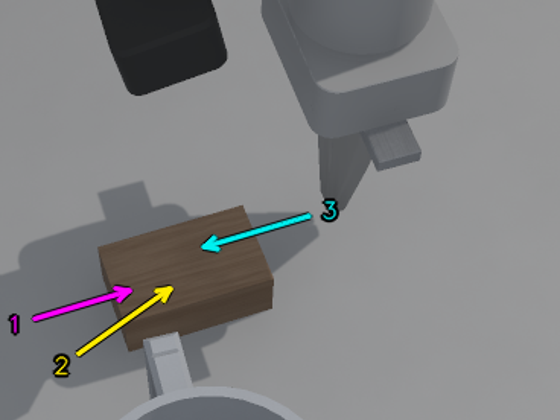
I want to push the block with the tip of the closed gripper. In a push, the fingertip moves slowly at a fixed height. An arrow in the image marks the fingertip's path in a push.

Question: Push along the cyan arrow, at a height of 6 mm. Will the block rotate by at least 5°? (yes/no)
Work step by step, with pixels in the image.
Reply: The push goes from (308, 216) to (204, 246).
In the image, it goes mostly left.
The center of mass is at (185, 278). Projected to the push's height, it's at (186, 285).
The push's line passes above the center of mass.
Pushing left, above the center of mass, turns it counterclockwise.
Answer: yes
